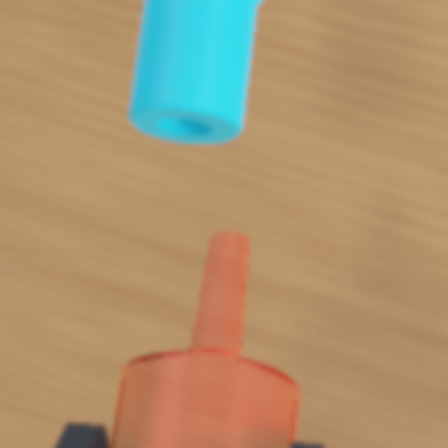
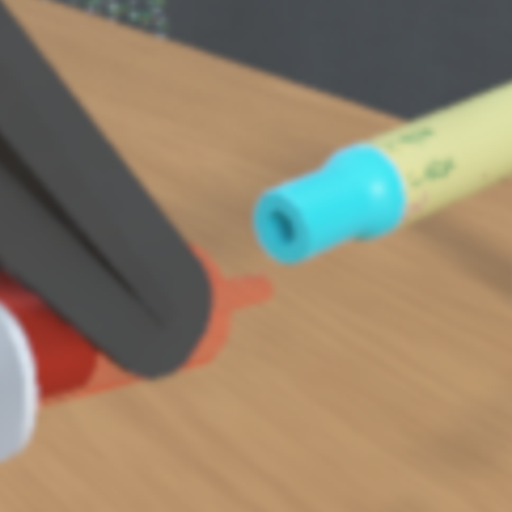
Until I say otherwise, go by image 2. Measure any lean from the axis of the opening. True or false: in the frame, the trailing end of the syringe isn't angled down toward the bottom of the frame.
True

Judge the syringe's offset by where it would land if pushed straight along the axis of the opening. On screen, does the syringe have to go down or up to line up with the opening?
Up

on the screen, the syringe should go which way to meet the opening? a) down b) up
b

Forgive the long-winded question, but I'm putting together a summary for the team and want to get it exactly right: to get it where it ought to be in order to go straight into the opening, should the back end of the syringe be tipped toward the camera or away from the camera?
Away

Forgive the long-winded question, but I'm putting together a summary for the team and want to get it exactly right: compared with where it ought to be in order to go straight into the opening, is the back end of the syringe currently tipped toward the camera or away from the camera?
Toward

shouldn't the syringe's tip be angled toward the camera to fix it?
yes

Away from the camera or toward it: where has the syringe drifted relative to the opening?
Toward it

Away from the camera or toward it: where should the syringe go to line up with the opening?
Away from it
